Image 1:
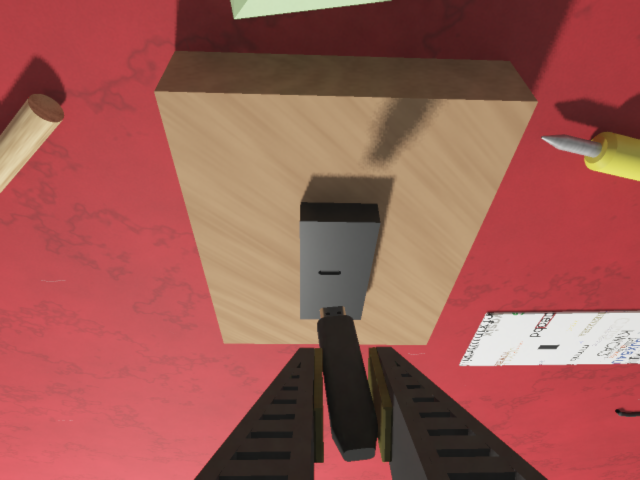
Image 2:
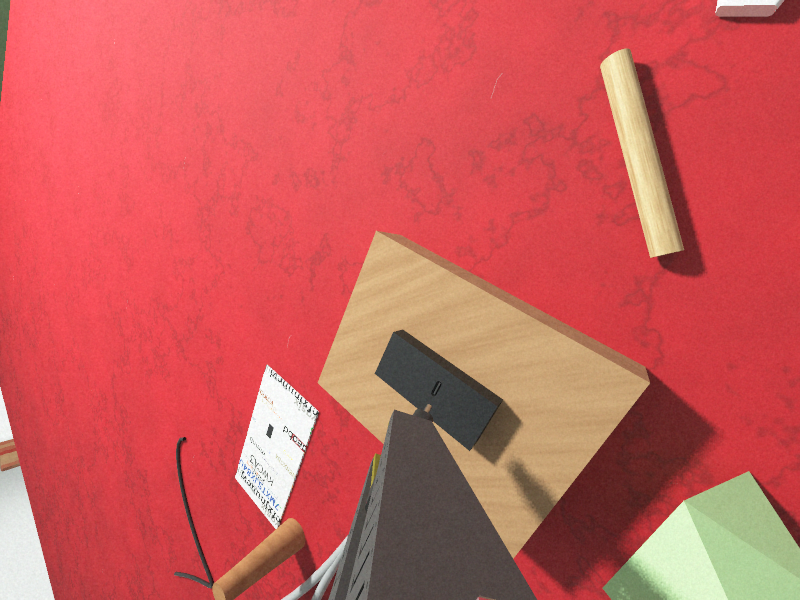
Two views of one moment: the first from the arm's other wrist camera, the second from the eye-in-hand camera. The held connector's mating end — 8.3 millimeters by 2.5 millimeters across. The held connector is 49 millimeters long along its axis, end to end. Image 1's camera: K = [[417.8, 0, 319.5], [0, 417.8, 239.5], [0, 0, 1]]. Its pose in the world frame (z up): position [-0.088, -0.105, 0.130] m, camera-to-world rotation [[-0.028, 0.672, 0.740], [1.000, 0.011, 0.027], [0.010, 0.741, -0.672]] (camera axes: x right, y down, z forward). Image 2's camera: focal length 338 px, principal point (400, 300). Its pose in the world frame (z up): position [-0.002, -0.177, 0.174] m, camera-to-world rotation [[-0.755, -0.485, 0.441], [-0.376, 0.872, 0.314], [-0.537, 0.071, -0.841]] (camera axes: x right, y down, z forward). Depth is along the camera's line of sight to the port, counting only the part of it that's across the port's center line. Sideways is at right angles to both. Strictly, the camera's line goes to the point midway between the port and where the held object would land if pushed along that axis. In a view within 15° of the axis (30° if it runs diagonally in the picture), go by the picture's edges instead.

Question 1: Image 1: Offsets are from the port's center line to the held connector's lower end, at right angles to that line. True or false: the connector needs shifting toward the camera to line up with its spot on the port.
False

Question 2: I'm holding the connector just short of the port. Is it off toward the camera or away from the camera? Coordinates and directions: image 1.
It's off toward the camera.

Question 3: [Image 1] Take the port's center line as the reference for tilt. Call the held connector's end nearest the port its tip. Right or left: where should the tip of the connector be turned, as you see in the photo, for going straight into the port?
right

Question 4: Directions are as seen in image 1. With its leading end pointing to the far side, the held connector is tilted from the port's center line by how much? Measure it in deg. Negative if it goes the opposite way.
13

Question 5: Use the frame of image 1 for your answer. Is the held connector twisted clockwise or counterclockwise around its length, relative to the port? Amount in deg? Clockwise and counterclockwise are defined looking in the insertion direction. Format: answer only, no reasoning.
3 degrees counterclockwise

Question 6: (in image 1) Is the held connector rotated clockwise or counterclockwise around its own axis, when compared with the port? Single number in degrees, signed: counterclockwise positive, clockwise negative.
3
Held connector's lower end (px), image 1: (332, 309)
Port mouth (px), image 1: (329, 272)
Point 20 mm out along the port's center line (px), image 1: (331, 319)
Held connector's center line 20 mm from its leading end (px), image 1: (341, 356)
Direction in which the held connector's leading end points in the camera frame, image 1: [-0.11, -0.56, 0.82]
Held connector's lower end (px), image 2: (426, 411)
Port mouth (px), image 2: (436, 388)
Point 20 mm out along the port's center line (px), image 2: (415, 402)
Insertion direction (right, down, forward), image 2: [0.54, -0.07, 0.84]
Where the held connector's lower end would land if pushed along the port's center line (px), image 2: (447, 396)
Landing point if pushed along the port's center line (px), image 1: (330, 262)

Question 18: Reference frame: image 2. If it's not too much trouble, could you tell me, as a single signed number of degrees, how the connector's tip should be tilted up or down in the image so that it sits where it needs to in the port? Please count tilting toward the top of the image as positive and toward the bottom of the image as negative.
-15°

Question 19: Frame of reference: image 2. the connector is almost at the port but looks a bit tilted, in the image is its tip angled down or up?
its tip is angled up.
